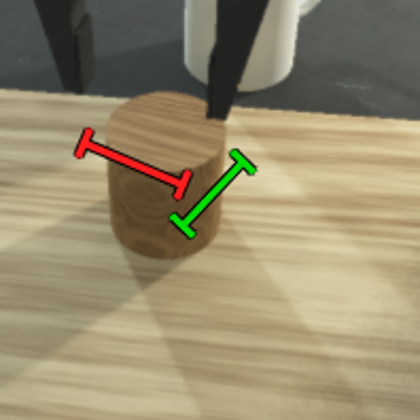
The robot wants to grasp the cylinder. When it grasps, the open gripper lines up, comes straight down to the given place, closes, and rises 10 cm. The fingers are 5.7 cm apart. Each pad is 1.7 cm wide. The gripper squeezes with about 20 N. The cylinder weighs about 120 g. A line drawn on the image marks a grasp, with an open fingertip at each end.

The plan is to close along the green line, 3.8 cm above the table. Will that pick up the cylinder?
No.
